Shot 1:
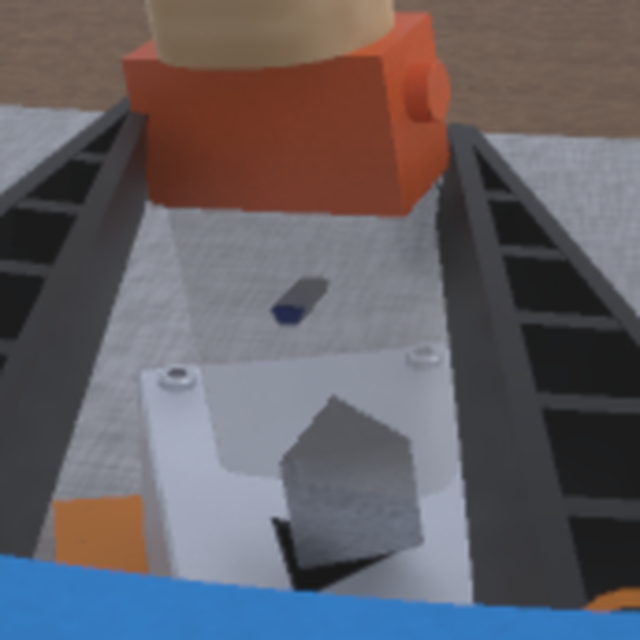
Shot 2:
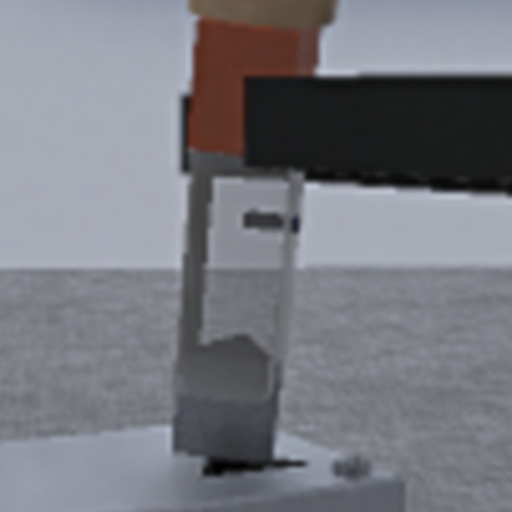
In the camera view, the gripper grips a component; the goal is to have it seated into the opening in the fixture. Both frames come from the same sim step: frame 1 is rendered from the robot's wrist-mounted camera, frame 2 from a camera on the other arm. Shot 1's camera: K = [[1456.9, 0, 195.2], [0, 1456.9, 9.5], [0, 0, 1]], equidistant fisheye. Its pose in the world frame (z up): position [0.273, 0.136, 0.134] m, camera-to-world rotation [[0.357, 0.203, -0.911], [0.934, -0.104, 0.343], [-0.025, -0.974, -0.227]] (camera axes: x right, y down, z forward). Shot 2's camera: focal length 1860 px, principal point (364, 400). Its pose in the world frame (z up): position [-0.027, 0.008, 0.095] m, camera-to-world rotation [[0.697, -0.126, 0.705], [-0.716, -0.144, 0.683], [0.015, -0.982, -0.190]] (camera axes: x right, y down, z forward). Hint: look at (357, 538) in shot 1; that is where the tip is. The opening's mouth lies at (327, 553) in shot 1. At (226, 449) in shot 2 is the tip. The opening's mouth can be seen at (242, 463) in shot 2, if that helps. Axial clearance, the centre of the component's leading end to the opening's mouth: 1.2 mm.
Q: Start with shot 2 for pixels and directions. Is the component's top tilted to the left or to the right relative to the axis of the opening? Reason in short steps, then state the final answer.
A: Tip at (226, 449)
50 mm back along its center line: (255, 101)
If it were straight, that would be at (226, 95)
The difference has a component of 28.6 px to the right
At about 7.38 px/mm, that's 28.6 / 7.38 = 3.9 mm
Its top leans asin(3.9 / 50) = 4° that way, so its tip points to the left
Final answer: Right
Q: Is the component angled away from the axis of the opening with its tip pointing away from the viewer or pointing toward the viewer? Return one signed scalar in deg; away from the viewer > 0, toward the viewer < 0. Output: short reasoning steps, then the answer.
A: If it were straight, the component would be seen about 77° from end-on
It's seen about 70° from end-on
Its top leans 77 - 70 = 7° toward the viewer, so its tip points away from the viewer
Final answer: 7
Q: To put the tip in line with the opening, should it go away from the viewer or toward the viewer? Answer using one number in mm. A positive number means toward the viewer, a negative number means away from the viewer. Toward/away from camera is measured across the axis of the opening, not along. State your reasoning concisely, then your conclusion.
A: Shot 2: tip at (226, 449), opening at (242, 463)
Shot 1: tip at (357, 538), opening at (327, 553)
Let g be the gap along the axis, d the offset away from shot 2's camera, and s the offset to the right in shot 2
s ≈ -2.2 mm
In shot 2 it looks 1.9 mm out along the axis: 0.97 g + 0.22 d = 1.9
In shot 1 it looks 3.5 mm across the axis (right is positive): 0.96 d - 0.27 s = 3.5
Solving: g = 1.3 mm, d = 3.0 mm
Final answer: 3.0
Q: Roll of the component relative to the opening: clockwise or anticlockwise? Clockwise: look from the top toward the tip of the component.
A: Clockwise
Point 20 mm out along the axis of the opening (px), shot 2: (242, 323)
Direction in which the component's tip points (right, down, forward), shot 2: [-0.10, 0.94, 0.31]
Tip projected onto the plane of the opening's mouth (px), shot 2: (226, 458)
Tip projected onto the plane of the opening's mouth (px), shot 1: (357, 547)
